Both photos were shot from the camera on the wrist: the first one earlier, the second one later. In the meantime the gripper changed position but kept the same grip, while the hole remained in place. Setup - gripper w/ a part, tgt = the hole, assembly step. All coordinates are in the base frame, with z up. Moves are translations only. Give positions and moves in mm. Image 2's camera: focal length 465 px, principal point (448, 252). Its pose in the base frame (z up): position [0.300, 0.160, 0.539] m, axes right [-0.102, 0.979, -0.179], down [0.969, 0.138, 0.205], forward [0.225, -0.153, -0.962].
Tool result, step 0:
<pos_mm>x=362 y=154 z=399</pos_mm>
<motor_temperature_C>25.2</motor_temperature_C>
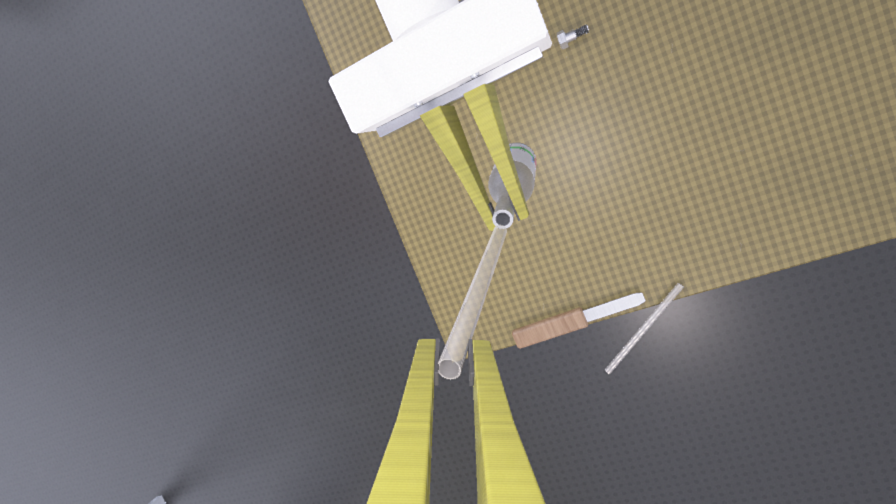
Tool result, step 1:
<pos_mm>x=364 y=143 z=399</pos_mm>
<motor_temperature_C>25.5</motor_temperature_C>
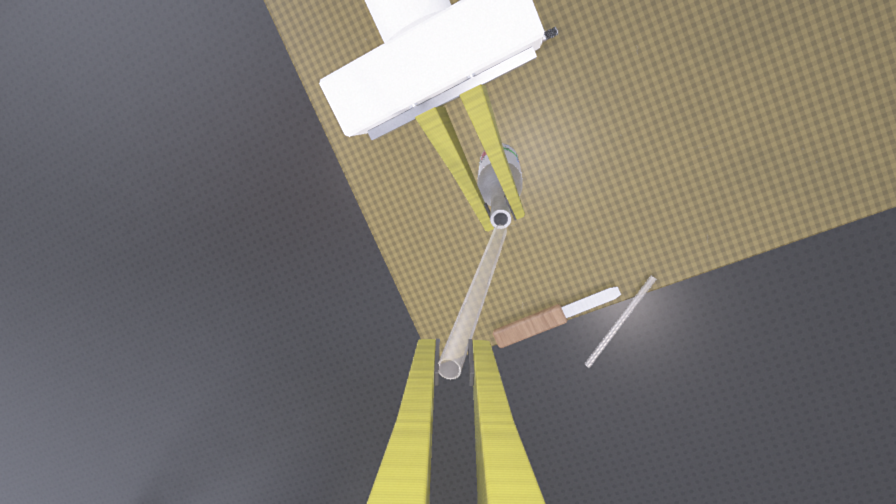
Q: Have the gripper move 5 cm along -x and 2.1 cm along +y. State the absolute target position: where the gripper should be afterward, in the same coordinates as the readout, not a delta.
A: x=314 y=164 z=399

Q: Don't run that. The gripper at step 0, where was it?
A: x=362 y=154 z=399

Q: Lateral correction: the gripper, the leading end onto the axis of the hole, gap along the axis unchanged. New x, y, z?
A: x=362 y=143 z=400
